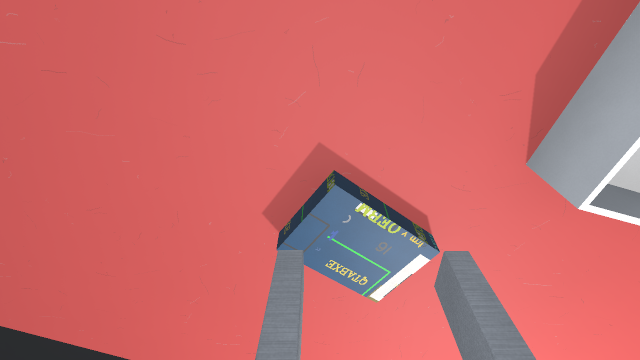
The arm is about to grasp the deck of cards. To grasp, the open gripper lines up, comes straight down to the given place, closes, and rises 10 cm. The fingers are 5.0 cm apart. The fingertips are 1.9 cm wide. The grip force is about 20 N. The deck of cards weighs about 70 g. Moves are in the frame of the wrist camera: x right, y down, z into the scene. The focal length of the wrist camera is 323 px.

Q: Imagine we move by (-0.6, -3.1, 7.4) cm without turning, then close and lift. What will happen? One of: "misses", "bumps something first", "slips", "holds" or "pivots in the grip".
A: slips

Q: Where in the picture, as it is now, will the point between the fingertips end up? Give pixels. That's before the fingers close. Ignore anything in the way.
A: (342, 182)
